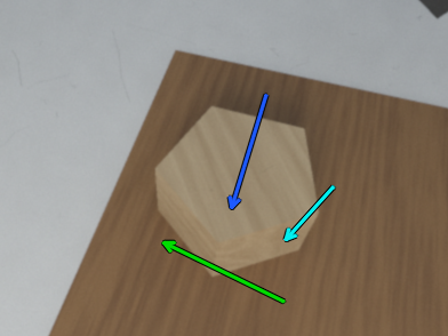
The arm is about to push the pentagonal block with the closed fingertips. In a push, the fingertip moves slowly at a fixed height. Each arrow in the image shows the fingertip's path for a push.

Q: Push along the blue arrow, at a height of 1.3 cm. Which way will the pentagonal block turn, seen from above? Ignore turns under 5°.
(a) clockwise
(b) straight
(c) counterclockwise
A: b
